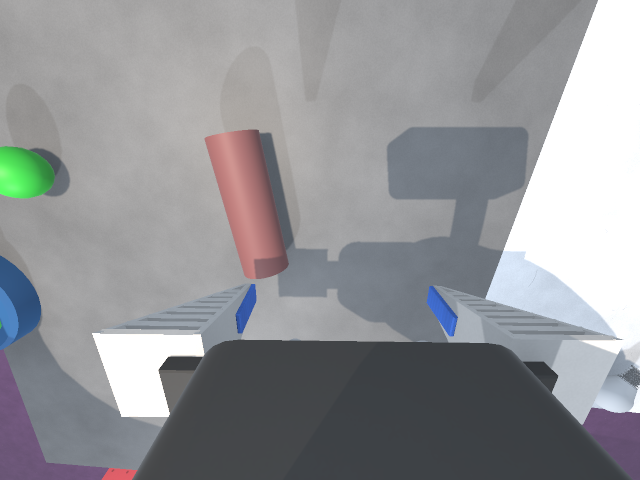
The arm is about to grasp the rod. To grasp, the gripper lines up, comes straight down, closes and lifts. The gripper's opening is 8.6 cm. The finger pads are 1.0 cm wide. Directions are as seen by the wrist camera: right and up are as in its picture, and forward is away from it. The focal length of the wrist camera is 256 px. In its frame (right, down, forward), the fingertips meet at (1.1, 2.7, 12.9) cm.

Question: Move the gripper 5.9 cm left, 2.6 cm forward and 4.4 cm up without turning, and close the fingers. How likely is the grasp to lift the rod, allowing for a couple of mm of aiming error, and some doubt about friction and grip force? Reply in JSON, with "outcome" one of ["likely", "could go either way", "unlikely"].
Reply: {"outcome": "unlikely"}
